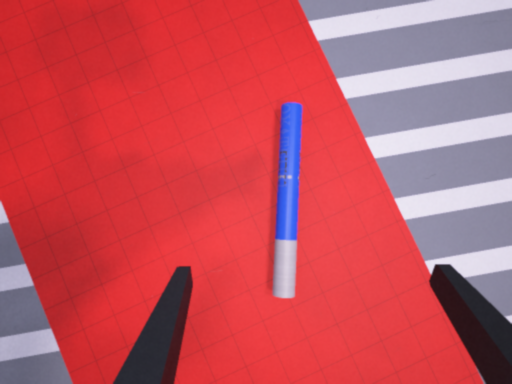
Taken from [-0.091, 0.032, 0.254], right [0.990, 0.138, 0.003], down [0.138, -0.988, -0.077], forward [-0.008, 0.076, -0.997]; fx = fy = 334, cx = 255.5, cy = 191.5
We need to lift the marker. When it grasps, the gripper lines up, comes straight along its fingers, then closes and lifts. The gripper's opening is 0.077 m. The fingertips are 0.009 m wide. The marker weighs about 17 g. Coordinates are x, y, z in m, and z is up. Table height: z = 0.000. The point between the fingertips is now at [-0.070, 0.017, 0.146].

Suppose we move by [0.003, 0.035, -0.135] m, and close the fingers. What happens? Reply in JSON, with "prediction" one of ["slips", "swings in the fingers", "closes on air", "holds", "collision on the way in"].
{"prediction": "holds"}

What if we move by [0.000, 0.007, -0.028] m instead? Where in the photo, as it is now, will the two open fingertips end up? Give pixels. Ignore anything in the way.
[207, 245] and [396, 244]

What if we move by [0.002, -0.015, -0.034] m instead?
[207, 297] and [390, 295]

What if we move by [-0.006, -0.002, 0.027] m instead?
[143, 300] and [463, 297]

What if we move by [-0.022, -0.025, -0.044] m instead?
[153, 307] and [326, 306]

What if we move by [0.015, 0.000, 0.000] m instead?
[237, 281] and [477, 278]

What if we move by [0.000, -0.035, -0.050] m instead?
[201, 331] and [367, 329]

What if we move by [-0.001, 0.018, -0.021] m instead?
[207, 217] and [405, 215]
